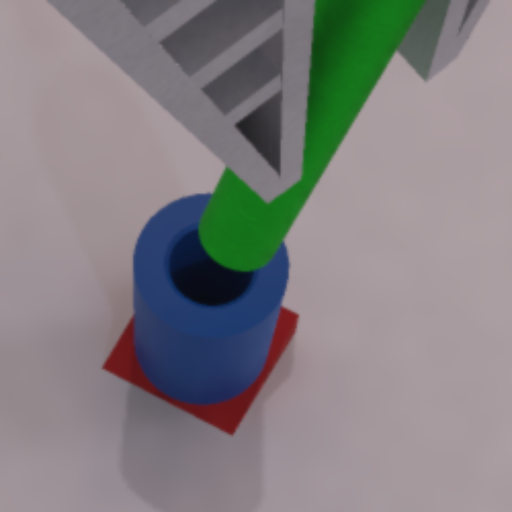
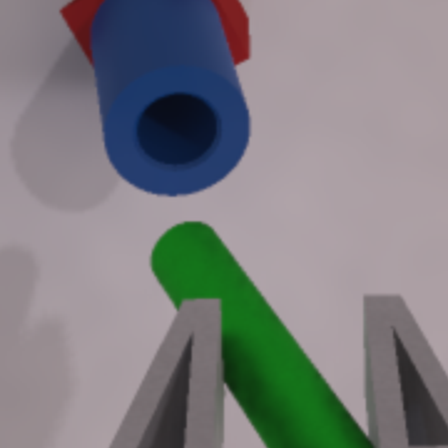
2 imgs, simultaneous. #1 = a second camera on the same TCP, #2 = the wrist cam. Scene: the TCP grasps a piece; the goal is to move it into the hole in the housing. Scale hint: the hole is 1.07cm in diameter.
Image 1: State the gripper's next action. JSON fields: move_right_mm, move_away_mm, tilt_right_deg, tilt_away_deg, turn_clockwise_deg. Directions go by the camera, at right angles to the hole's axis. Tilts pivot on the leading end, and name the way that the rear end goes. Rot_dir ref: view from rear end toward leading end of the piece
{"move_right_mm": -2.6, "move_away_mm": 4.7, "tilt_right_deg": -11, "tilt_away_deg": -10, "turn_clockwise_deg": 0}
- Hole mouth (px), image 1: (211, 264)
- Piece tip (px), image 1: (238, 235)
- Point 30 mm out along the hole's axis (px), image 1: (225, 154)
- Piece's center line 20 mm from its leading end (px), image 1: (295, 129)
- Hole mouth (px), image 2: (177, 131)
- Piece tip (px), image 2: (185, 253)
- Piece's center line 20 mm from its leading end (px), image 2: (250, 348)
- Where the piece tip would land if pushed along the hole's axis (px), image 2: (167, 166)
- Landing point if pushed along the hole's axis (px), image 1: (227, 302)
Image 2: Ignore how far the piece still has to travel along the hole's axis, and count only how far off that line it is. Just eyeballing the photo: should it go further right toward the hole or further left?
It should go further right.
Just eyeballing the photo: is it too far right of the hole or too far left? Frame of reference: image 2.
It's too far left.
